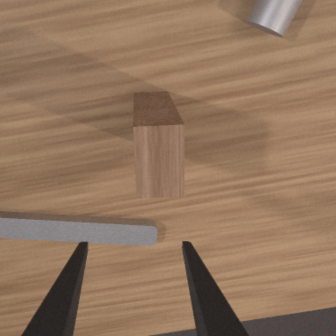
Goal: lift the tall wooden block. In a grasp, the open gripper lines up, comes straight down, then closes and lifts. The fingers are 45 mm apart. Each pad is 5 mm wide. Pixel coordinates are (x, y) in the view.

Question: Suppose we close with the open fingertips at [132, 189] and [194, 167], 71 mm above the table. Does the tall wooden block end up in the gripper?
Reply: No
